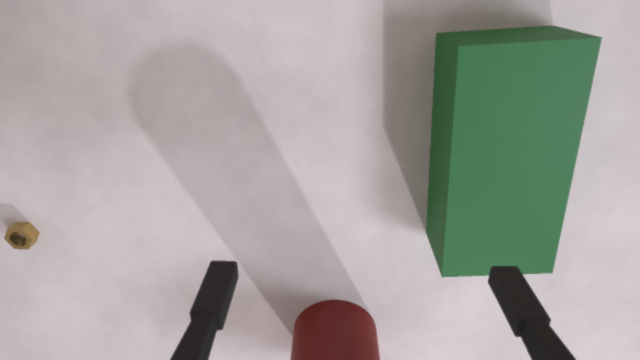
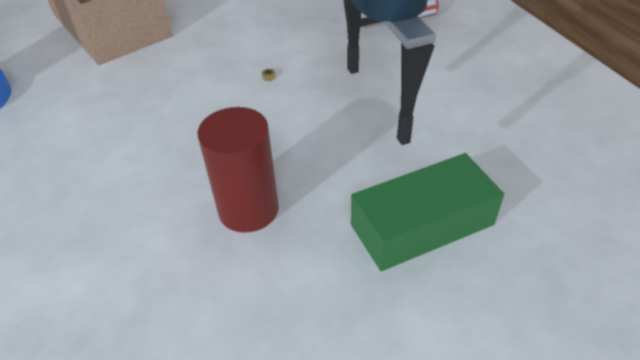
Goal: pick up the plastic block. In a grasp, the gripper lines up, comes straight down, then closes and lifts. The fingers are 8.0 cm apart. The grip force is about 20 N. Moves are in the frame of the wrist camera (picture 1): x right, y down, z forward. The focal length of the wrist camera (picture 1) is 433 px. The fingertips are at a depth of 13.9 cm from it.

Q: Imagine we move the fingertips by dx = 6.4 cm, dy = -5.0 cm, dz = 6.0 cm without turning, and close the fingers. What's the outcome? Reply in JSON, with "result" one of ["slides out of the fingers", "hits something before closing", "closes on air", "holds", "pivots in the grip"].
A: {"result": "holds"}
